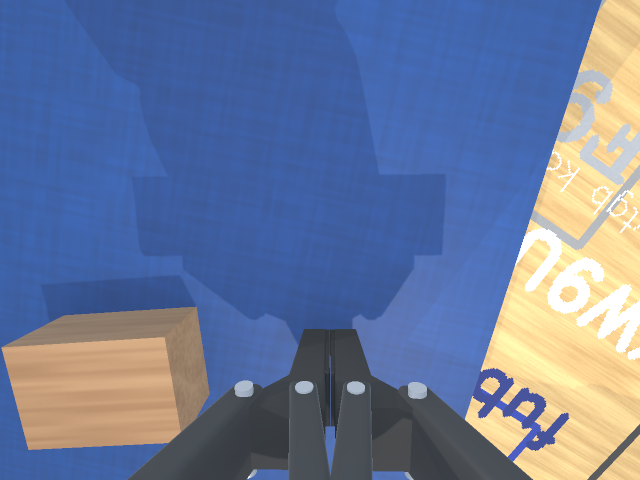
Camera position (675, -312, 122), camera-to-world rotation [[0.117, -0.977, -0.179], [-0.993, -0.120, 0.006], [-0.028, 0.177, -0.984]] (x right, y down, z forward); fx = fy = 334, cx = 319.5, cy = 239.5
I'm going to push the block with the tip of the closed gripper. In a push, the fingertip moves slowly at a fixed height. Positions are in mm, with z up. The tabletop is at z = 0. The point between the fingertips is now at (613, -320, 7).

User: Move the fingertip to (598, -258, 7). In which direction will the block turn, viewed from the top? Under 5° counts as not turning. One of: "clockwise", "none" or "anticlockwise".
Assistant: none

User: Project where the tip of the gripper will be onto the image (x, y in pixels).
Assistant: (162, 366)
